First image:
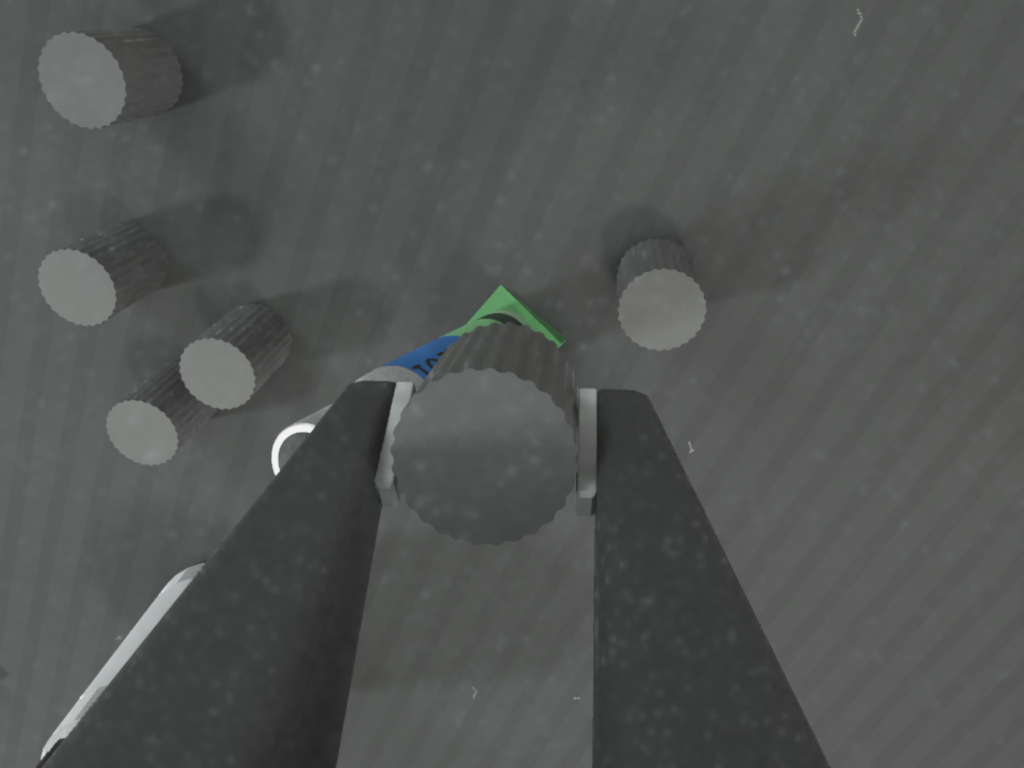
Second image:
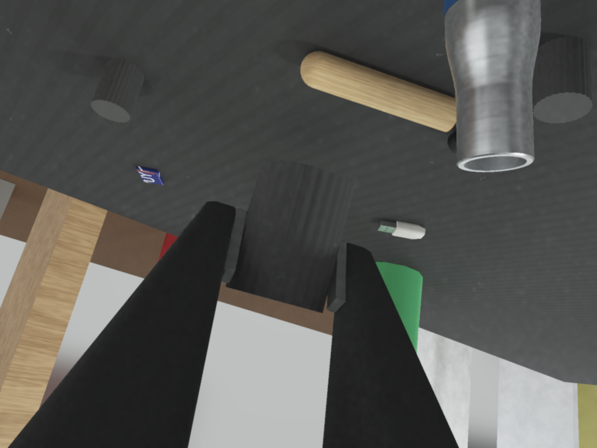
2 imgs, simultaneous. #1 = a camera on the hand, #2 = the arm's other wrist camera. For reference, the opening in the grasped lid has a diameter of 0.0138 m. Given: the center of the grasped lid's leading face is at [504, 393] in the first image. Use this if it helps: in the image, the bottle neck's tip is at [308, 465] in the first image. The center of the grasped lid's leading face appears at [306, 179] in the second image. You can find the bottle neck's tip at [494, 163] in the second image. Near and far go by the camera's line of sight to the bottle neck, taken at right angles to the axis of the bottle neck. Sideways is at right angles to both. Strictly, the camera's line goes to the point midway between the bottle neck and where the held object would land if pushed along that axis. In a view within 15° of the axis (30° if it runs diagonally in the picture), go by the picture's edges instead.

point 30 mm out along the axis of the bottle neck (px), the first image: [164, 556]
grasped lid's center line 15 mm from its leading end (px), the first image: [492, 430]
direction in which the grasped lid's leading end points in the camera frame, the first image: [0.08, -0.26, 0.96]
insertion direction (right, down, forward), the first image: [0.31, -0.25, 0.92]
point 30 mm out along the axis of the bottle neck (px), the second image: [498, 330]
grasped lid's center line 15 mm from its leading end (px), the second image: [286, 252]
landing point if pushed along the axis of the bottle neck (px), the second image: [307, 167]
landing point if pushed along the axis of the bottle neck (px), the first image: [510, 388]

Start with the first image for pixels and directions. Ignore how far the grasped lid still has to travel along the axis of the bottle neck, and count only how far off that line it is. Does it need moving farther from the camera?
Yes.

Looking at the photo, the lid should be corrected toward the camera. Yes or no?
No

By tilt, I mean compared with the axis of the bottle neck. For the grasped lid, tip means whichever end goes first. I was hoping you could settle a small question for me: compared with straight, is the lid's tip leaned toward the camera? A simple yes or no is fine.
No

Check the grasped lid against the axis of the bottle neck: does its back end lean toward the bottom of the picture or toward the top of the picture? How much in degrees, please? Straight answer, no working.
8 degrees down

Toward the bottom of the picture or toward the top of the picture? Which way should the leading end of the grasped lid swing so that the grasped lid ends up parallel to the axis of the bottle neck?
down
